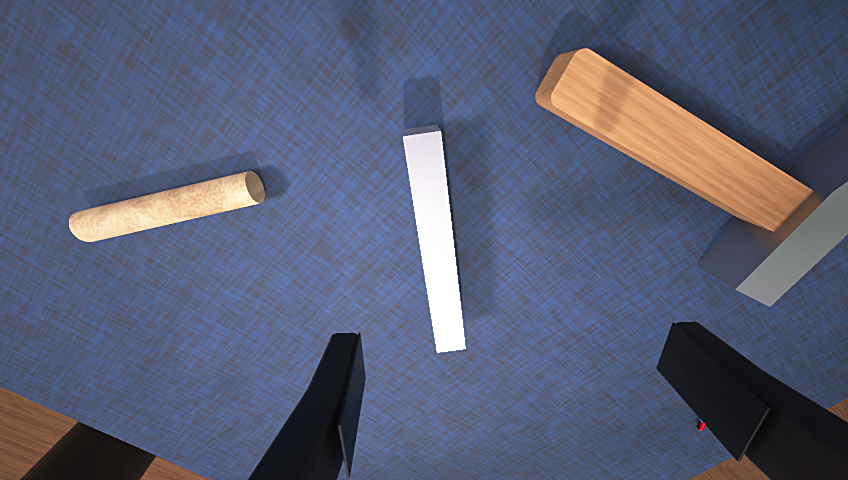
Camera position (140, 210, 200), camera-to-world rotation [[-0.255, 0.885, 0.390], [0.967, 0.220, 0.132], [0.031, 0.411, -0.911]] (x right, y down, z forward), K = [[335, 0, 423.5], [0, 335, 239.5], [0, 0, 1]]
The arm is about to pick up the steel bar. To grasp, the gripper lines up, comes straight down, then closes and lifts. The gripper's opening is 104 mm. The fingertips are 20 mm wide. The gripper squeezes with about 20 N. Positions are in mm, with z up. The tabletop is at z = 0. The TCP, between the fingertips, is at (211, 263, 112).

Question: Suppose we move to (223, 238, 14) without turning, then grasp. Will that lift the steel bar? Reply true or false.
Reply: true

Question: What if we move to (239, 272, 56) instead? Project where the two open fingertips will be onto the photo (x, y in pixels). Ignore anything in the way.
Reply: (384, 321) and (578, 314)

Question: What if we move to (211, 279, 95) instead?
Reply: (407, 331) and (667, 323)

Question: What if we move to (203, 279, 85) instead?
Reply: (413, 298) and (661, 291)

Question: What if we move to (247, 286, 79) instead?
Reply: (404, 371) and (618, 363)

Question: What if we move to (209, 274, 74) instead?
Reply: (399, 295) and (629, 288)

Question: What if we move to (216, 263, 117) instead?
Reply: (358, 378) and (666, 367)

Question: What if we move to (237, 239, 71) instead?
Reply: (314, 325) and (532, 318)
